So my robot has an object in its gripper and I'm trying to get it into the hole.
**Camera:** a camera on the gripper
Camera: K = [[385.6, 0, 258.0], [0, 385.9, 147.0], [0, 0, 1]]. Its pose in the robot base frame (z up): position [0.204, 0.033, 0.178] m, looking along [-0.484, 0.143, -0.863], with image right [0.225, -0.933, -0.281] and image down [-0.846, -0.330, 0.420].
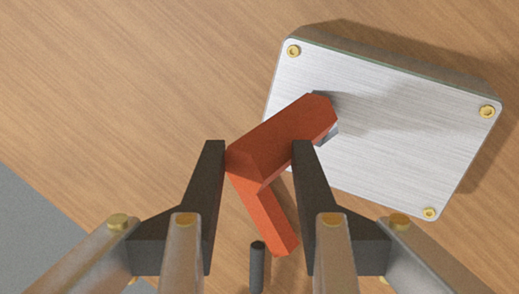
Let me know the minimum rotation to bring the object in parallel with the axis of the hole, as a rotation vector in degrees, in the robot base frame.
[20, 13, 0]

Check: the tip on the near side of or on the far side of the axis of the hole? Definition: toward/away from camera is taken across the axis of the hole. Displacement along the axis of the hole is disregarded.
near side

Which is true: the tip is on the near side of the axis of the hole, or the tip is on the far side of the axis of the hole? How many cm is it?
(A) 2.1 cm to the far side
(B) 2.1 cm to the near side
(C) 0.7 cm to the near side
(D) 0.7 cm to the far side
C

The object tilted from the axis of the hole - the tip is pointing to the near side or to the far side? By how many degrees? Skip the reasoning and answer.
near side, 15°

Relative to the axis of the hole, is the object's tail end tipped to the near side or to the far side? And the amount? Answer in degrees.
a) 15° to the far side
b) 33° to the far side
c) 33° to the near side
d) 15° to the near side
a

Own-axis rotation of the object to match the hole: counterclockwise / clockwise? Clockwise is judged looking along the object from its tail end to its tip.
clockwise

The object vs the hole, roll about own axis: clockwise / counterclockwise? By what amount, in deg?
counterclockwise, 14°

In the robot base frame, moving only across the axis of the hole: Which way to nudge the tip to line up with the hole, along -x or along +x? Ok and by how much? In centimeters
-x, 0.7 cm

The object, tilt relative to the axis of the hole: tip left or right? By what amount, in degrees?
right, 19°

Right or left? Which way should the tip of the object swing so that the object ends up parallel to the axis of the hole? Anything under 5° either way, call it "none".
left

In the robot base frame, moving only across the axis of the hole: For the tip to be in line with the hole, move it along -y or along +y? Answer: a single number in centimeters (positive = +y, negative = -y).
0.0

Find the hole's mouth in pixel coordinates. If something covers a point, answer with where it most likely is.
(314, 124)

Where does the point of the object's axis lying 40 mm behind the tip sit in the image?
(255, 160)

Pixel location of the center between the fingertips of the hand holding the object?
(258, 153)

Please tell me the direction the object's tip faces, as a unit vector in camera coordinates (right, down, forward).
[0.62, -0.46, 0.64]

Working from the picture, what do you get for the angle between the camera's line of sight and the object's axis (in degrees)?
41°

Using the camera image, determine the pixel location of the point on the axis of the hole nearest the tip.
(312, 128)

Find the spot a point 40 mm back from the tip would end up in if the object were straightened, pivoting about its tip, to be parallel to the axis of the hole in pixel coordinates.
(298, 157)

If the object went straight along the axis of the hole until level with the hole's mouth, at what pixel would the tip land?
(318, 110)
